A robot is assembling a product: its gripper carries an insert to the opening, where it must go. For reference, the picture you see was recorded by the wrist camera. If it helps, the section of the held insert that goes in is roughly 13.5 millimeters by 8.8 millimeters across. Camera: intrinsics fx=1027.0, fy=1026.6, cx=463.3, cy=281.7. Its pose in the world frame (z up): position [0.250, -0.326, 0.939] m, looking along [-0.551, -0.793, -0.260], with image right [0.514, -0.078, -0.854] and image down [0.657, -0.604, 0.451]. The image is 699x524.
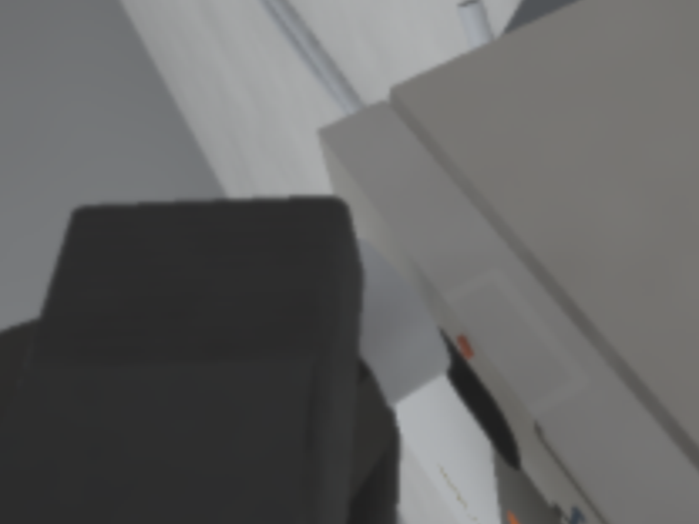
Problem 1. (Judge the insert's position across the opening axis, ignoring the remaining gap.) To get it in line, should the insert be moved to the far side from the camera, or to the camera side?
To the far side from the camera, 8.0 mm.
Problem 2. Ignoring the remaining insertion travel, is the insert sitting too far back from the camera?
No.
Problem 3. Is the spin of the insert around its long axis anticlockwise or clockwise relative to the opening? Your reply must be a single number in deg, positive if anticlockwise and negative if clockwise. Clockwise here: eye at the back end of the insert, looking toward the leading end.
+12.3
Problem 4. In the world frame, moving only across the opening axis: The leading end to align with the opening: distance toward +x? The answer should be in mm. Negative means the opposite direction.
+3.7
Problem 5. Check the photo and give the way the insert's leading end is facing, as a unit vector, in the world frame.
[-0.04, 0.04, -1.00]
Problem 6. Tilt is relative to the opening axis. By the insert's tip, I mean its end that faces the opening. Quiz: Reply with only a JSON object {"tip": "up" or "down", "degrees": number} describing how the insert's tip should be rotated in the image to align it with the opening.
{"tip": "down", "degrees": 3.5}
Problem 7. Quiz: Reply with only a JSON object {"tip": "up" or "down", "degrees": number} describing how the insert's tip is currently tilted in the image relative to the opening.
{"tip": "up", "degrees": 3.5}
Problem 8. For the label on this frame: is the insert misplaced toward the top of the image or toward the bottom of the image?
Top
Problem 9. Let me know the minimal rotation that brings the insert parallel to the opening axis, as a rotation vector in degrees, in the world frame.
[-3, -3, 0]
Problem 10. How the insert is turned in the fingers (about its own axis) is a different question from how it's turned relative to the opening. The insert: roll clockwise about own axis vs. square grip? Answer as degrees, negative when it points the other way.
-12.4
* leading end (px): (403, 300)
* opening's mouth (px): (474, 396)
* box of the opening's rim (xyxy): [430, 324, 521, 469]
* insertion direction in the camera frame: [0.85, -0.45, 0.26]
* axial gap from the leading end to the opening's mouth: 3.1 mm
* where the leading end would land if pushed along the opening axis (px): (438, 282)
